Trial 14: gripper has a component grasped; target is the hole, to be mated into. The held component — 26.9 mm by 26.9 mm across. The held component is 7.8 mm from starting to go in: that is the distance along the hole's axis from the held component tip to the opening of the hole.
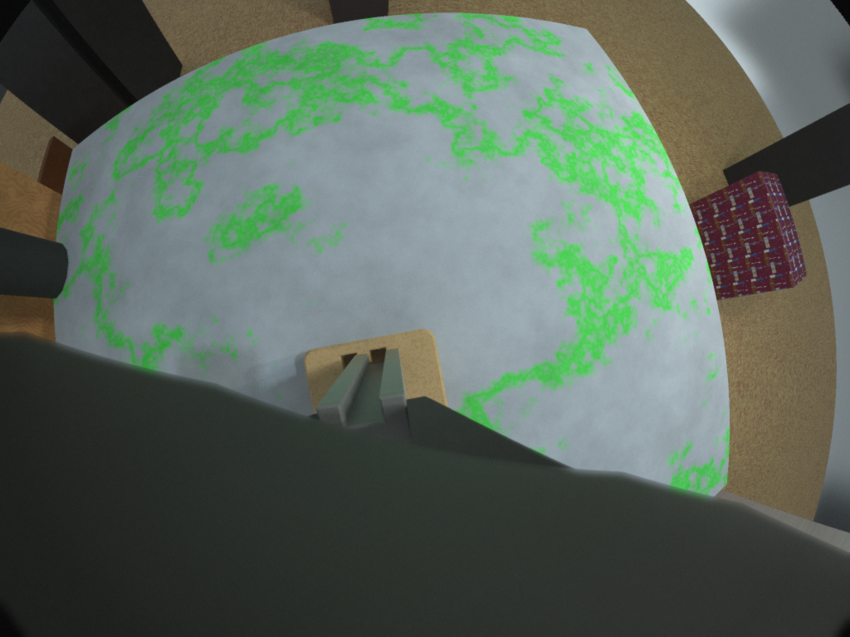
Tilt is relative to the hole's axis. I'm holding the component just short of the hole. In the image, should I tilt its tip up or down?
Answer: Down
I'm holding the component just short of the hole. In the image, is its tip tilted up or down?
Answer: Up
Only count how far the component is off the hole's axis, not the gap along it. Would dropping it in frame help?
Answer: Yes
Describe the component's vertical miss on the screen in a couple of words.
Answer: Too far up
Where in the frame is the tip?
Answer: x=380, y=372
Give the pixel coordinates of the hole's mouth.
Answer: x=367, y=374
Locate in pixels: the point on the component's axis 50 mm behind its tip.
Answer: x=376, y=394
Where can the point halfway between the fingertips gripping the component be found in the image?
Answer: x=372, y=420
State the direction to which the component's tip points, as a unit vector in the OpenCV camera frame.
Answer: [-0.12, -0.04, 0.99]
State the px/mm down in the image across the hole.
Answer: 1.5
